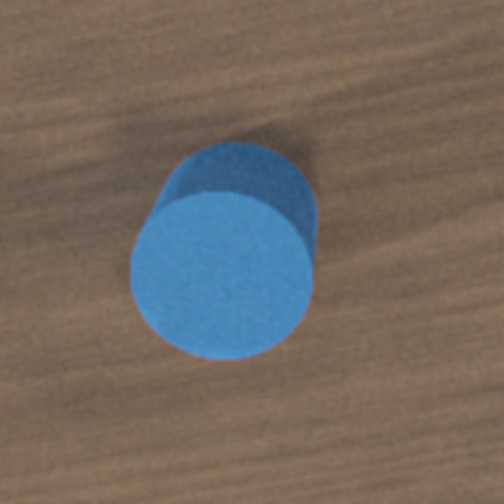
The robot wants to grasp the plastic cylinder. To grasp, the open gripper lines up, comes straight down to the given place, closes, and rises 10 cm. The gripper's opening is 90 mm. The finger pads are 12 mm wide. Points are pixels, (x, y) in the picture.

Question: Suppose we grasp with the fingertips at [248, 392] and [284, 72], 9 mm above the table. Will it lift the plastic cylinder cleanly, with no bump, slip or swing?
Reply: Yes
